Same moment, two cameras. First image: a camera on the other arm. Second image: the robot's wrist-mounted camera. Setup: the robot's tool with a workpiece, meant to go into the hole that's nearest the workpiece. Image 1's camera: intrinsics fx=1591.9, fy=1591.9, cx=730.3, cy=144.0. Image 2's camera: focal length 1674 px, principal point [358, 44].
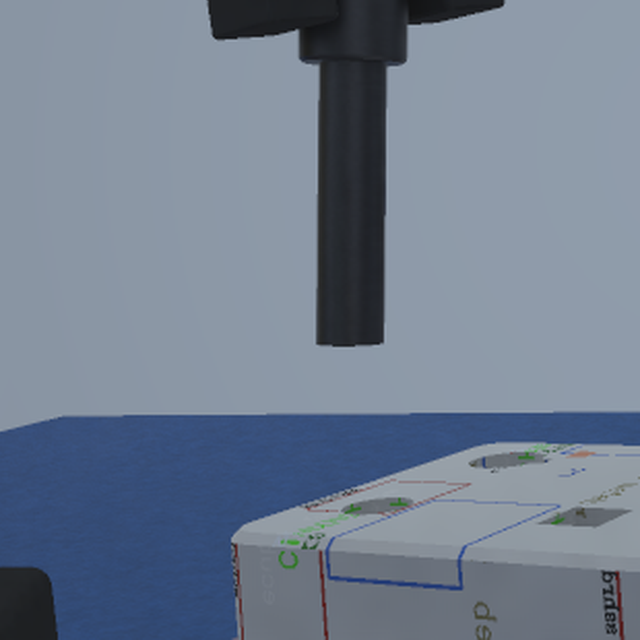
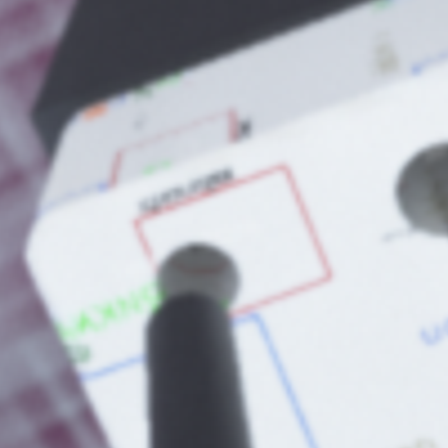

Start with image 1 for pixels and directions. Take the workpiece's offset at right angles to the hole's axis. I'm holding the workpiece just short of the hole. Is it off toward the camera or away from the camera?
It's off away from the camera.
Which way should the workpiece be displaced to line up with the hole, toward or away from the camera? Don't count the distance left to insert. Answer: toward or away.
toward
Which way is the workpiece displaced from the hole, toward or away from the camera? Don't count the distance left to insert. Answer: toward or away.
away
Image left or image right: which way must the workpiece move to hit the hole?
Image right
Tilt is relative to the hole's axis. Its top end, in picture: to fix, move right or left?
left
